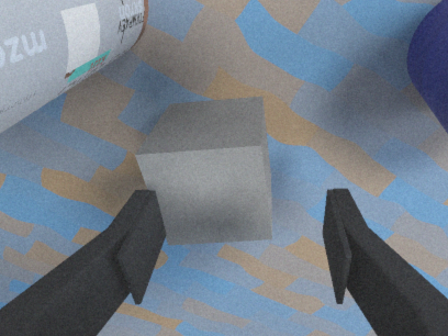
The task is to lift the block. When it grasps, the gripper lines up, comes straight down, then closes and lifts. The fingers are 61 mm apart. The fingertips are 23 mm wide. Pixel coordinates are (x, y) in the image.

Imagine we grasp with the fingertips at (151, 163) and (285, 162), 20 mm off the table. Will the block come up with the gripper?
Yes.
